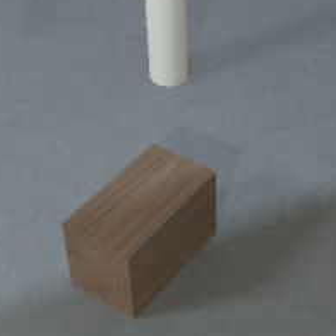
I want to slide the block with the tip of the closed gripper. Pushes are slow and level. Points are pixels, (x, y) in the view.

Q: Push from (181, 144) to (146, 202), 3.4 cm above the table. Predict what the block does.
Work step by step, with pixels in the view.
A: In the view, it goes mostly down.
The center of mass is at (143, 227). Projected to the push's height, it's at (142, 210).
The push's line passes through the center of mass.
Pushing down, through the center of mass, slides it with almost no turn.
Answer: It slides along with almost no turn.
